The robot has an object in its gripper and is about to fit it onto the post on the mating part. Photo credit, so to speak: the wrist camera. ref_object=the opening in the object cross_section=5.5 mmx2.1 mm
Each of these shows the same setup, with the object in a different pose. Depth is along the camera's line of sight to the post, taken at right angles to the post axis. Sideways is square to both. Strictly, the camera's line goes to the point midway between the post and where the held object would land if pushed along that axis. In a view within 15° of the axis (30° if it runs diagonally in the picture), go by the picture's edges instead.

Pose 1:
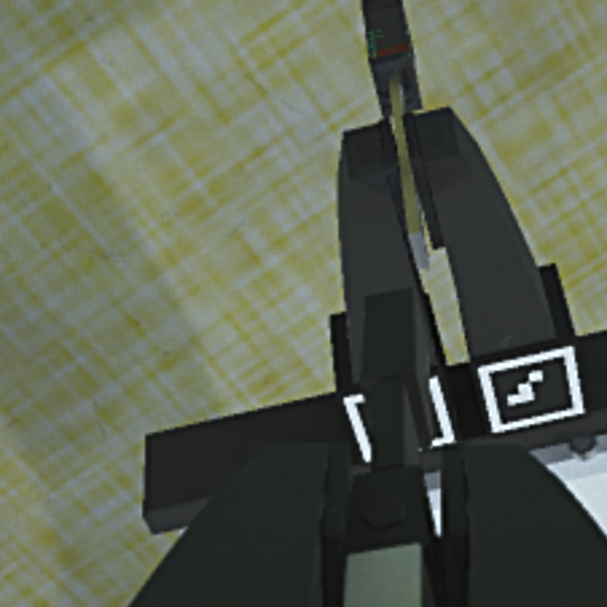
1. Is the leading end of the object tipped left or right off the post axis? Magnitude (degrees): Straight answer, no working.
3° right

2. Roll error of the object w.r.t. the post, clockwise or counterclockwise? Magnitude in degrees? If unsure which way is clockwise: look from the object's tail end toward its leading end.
2° clockwise

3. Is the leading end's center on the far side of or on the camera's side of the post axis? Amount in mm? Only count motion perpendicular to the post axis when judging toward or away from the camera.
1.8 mm to the camera's side

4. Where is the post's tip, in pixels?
[419, 250]

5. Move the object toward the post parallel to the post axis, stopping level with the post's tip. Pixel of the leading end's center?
[388, 241]

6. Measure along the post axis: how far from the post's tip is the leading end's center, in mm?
22.1 mm

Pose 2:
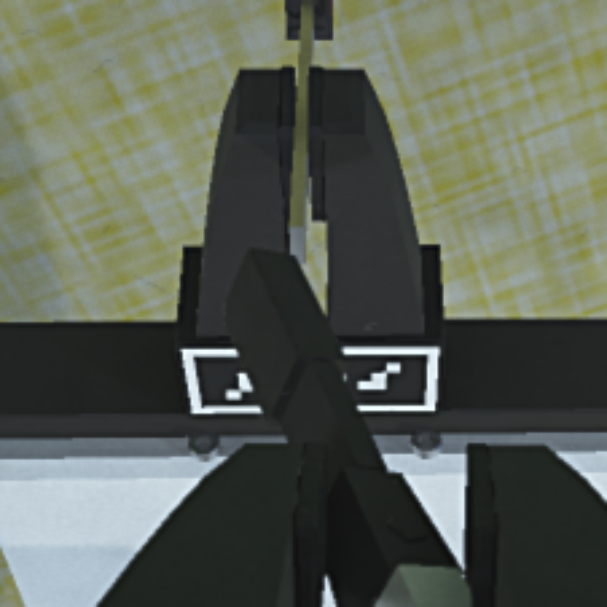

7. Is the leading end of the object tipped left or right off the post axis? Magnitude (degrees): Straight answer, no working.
18° left

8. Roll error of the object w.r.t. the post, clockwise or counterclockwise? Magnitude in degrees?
24° clockwise

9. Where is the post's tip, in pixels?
[297, 246]

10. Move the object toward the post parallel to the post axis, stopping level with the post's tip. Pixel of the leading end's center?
[260, 246]

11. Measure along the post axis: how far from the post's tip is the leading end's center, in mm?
7.3 mm

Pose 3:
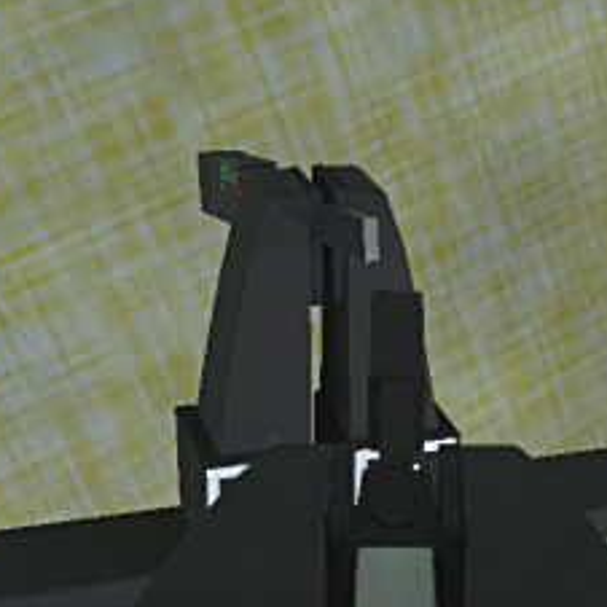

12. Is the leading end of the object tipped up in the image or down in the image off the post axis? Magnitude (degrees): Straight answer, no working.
24° up

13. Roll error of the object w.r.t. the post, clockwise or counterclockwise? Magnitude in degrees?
0°

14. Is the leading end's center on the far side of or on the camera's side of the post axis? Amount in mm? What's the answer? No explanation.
3.2 mm to the far side

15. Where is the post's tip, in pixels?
[371, 239]

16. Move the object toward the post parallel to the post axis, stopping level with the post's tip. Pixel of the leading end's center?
[366, 309]

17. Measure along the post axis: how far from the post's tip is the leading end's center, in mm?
12.2 mm
